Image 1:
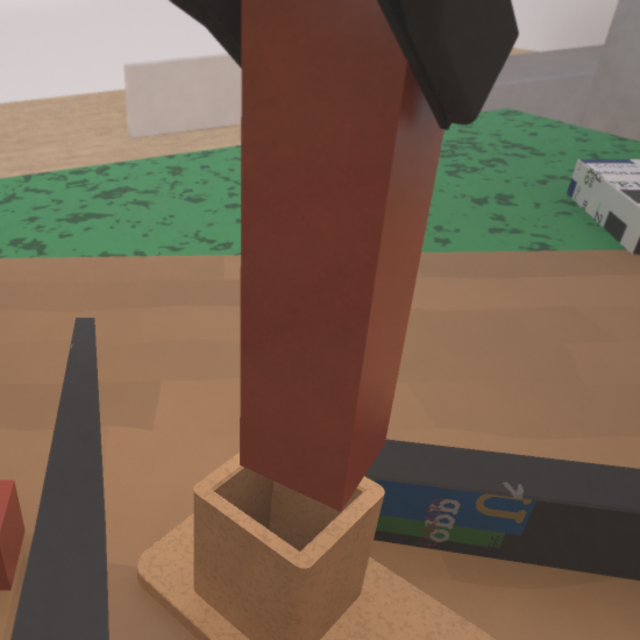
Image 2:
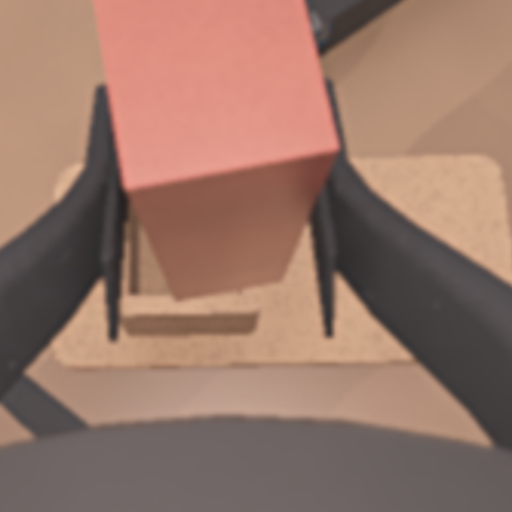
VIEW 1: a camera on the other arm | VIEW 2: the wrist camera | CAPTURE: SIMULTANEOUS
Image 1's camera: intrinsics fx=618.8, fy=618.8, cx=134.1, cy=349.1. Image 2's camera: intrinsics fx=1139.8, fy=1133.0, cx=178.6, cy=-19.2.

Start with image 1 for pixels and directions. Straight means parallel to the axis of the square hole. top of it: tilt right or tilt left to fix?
right
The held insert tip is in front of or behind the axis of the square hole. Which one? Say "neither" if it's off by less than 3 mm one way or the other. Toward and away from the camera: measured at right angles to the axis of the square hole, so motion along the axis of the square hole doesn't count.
In front
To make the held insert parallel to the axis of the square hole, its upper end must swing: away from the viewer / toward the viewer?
Away
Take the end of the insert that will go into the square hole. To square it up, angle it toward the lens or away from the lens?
Toward the lens
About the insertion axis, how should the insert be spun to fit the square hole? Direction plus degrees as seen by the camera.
CW 9°
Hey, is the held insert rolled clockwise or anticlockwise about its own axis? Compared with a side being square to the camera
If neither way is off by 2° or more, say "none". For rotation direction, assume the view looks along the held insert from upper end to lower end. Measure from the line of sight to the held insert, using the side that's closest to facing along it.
Clockwise
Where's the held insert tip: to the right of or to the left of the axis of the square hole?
Right
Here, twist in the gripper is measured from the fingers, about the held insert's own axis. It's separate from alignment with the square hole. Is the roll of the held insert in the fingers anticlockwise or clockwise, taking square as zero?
Anticlockwise
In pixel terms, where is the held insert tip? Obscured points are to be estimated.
(312, 454)
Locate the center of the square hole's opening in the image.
(287, 489)
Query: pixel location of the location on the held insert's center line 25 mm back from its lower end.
(323, 341)
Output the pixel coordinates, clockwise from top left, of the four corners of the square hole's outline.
(213, 489), (277, 440), (363, 489), (300, 549)
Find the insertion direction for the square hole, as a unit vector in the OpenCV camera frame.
[0.05, 0.84, 0.55]
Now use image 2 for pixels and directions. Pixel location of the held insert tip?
(218, 238)
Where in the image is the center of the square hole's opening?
(184, 237)
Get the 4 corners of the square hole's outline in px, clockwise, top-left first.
(128, 183), (238, 181), (242, 293), (128, 295)
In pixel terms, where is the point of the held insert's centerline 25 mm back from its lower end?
(217, 214)
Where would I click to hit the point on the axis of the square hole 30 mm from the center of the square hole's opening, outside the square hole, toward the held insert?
(178, 200)
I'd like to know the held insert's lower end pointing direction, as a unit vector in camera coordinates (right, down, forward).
[0.04, 0.36, 0.93]
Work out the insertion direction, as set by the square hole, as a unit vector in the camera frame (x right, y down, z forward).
[0.04, 0.41, 0.91]
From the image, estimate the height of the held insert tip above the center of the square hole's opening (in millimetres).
16.4
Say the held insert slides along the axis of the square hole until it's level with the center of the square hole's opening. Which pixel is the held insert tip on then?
(218, 255)
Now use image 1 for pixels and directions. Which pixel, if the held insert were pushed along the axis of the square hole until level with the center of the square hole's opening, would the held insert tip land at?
(303, 516)
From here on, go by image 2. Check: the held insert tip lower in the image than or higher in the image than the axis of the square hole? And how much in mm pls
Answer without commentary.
3.6 mm lower
